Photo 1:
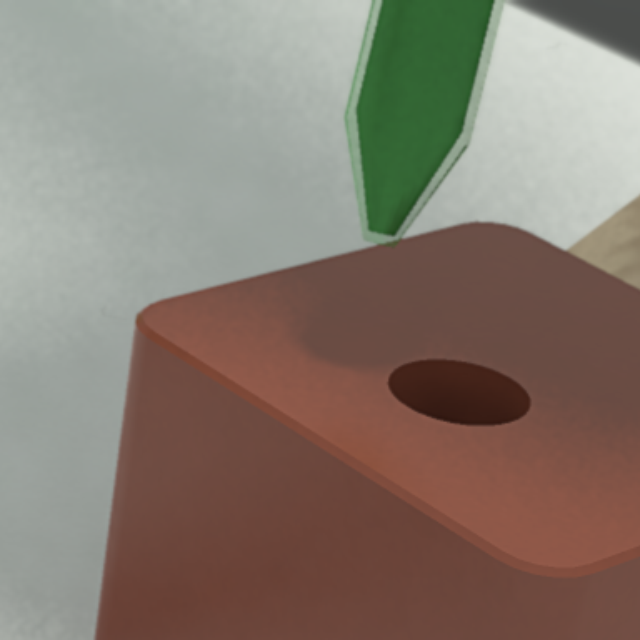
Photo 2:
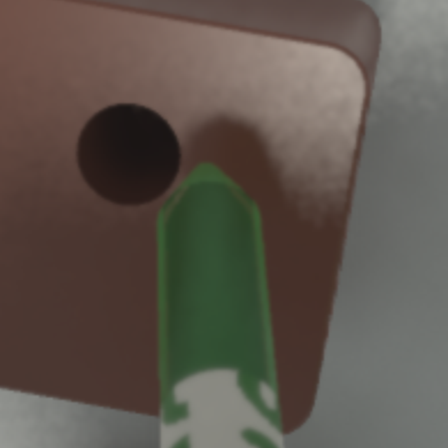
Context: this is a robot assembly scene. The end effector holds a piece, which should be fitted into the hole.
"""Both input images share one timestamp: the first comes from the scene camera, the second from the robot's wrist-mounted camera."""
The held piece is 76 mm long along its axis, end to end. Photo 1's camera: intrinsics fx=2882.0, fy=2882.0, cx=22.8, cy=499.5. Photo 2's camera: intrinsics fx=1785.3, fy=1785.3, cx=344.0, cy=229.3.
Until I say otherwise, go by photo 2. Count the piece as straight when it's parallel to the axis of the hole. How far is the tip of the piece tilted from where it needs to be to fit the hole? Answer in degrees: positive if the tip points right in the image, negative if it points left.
-8°

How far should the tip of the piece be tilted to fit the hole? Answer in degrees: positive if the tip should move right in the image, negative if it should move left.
+8°

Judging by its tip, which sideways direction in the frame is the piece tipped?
Left

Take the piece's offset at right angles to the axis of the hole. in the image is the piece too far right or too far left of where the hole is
too far right

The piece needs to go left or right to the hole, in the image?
Left

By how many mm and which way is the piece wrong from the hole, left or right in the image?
10 mm right

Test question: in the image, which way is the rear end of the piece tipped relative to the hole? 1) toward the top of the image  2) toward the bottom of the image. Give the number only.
2

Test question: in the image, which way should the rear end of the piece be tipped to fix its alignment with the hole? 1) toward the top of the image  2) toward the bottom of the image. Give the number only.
1

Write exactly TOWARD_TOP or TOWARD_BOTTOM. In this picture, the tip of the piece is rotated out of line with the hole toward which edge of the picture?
TOWARD_TOP
